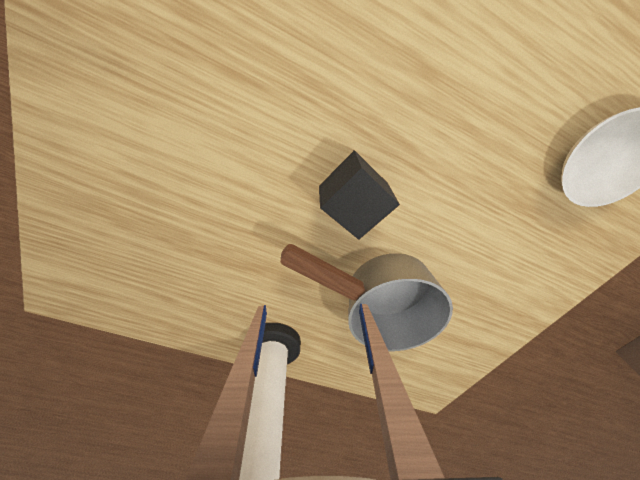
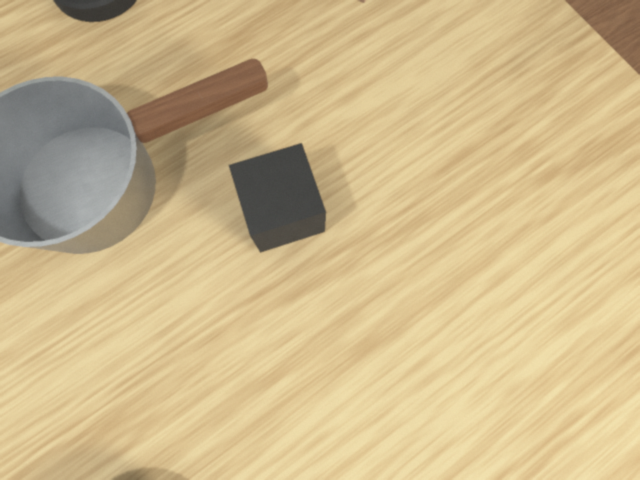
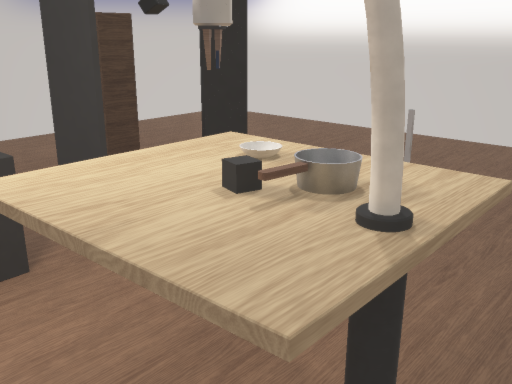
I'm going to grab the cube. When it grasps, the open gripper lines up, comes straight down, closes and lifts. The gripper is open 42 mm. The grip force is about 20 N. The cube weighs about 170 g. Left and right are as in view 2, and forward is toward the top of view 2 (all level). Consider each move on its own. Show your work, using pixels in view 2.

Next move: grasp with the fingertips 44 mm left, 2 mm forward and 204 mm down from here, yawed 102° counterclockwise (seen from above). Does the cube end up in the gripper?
Open fingertips: (269, 164) and (319, 178)
Their height above the table: 25 mm
Way in: clear.
The fingers overlap it by 32 mm from their tips.
They meet a corner or a slope.
That's too steep for friction to hold.
Answer: No

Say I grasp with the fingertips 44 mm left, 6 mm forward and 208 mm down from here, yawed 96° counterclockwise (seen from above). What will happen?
Open fingertips: (271, 158) and (318, 177)
Their height above the table: 21 mm
Way in: clear.
The fingers overlap it by 36 mm from their tips.
They meet a corner or a slope.
That's too steep for friction to hold.
Answer: It slips out as the fingers close.
